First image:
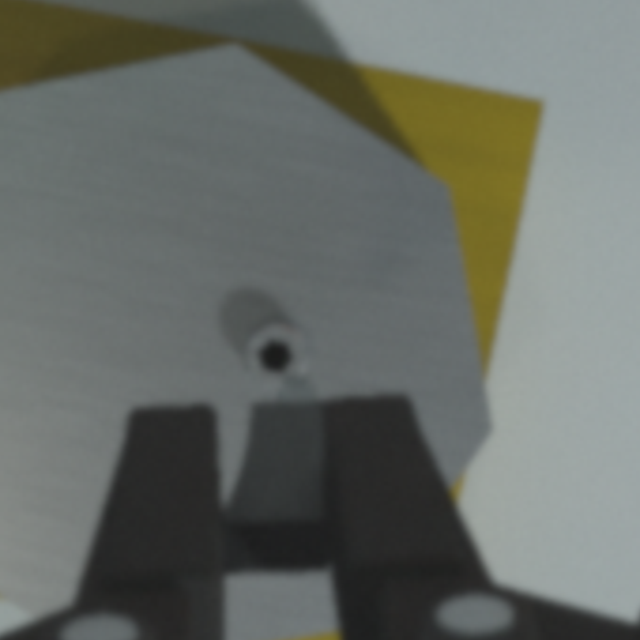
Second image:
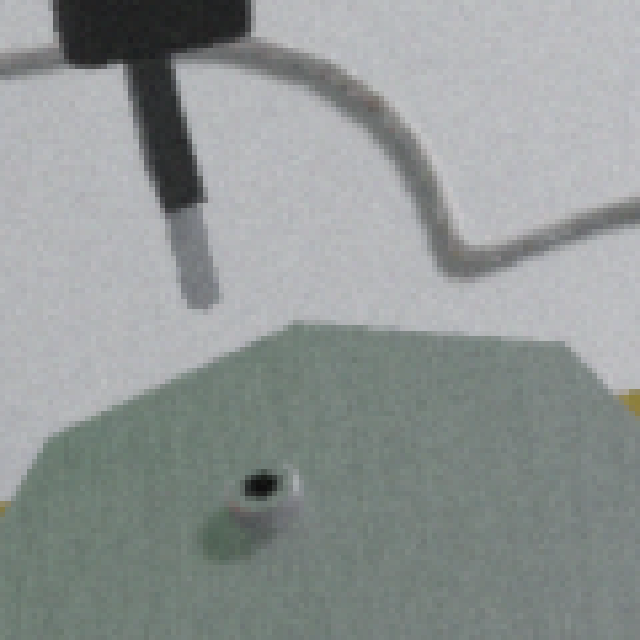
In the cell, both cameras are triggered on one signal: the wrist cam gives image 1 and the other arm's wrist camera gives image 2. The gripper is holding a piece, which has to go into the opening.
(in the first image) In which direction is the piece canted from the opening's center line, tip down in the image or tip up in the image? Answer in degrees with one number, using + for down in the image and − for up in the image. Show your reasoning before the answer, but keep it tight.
Tip at (297, 389)
50 mm back along its center line: (276, 525)
If it were straight, that would be at (305, 504)
The difference has a component of 21.0 px down in the image
At about 11.78 px/mm, that's 21.0 / 11.78 = 1.8 mm
Its rear end leans asin(1.8 / 50) = 2° that way, so its tip points up in the image
So: -2
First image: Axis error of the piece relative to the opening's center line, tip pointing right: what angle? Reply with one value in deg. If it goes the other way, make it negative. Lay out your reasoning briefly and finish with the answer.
Tip at (297, 389)
50 mm back along its center line: (276, 525)
If it were straight, that would be at (305, 504)
The difference has a component of 28.3 px left
At about 12.32 px/mm, that's 28.3 / 12.32 = 2.3 mm
Its rear end leans asin(2.3 / 50) = 3° that way, so its tip points right
So: 3
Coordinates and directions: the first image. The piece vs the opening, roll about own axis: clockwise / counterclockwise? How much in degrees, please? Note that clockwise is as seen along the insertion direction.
Can't tell exactly from this view: somewhere between 3° clockwise and 24° counterclockwise. I'd look again from closer, or from another side.
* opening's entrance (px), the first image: (275, 356)
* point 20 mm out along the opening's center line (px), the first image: (275, 385)
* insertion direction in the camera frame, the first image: [0.02, -0.04, 1.00]
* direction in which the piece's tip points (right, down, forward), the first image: [0.07, -0.07, 1.00]
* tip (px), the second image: (202, 299)
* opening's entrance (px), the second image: (261, 485)
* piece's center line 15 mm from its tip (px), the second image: (175, 183)
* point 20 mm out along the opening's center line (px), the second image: (222, 347)
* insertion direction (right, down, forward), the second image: [0.24, 0.66, 0.71]
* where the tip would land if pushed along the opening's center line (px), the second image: (252, 472)
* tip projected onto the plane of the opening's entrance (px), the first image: (295, 352)
